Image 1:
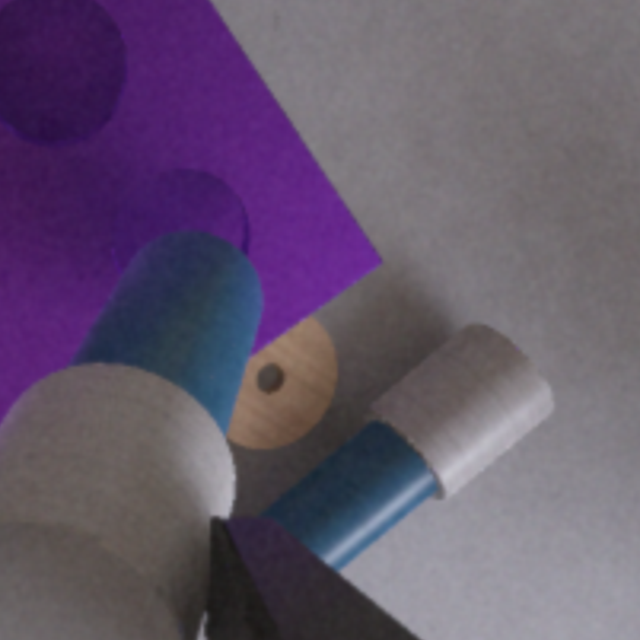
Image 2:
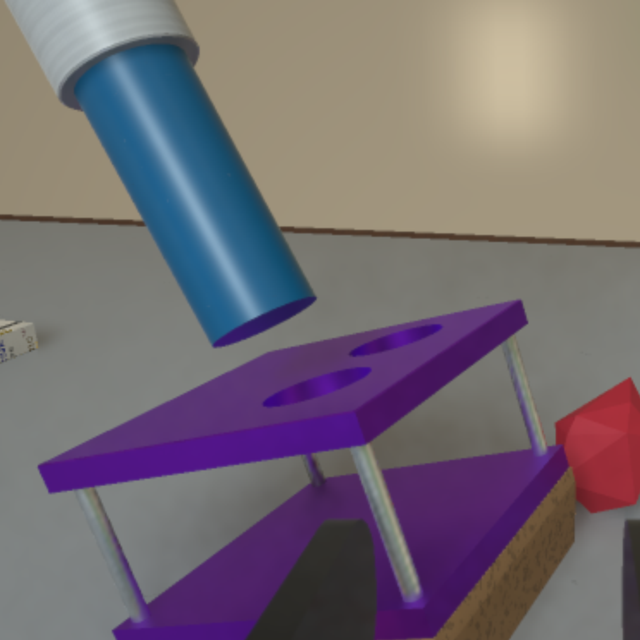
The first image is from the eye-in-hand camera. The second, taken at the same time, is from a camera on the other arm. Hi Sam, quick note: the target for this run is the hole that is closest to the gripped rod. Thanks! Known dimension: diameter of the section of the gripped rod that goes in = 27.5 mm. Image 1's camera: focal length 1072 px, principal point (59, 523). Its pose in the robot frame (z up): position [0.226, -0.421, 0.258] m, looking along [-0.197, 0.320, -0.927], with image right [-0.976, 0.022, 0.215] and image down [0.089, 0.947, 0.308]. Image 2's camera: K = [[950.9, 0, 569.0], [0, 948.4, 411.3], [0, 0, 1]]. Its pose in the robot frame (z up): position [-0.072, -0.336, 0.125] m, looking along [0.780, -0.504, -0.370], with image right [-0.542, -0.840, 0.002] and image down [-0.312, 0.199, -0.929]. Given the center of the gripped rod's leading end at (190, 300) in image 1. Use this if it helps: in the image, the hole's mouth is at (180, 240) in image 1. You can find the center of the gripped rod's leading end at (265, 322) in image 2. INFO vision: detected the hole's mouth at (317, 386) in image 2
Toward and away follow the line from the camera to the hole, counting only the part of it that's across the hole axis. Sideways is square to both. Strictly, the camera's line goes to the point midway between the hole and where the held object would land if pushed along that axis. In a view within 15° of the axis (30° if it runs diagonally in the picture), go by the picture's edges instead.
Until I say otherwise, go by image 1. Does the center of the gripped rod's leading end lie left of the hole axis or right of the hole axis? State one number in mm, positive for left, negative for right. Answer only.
2.4

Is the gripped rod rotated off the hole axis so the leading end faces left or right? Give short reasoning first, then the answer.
Leading end at (190, 300)
50 mm back along its center line: (137, 420)
If it were straight, that would be at (225, 398)
The difference has a component of 91.2 px left
At about 6.59 px/mm, that's 91.2 / 6.59 = 13.8 mm
Its tail end leans asin(13.8 / 50) = 16° that way, so its leading end points right
=> right

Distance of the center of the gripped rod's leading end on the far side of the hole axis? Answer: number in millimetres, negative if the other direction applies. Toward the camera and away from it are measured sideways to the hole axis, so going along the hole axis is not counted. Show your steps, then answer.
Image 1: leading end at (190, 300), hole at (180, 240)
Image 2: leading end at (265, 322), hole at (317, 386)
Let g be the gap along the axis, d the offset away from image 1's camera, and s the offset to the right in image 1
s ≈ -2.4 mm
In image 1 it looks 11.1 mm out along the axis: 0.26 g + 0.97 d + 0.02 s = 11.1
In image 2 it looks 18.8 mm out along the axis: 0.98 g - 0.1 d - 0.14 s = 18.8
Solving: g = 19.5 mm, d = 6.3 mm
=> 6.3
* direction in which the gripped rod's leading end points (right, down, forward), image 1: [0.26, -0.54, 0.80]
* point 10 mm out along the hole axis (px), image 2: (304, 349)
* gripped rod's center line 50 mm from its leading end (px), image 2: (165, 137)
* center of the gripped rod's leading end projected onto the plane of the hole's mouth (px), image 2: (292, 395)
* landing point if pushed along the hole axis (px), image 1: (180, 273)

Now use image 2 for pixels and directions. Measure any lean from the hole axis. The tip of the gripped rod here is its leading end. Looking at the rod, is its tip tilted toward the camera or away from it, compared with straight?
toward

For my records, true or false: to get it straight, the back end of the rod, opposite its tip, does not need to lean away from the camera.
True
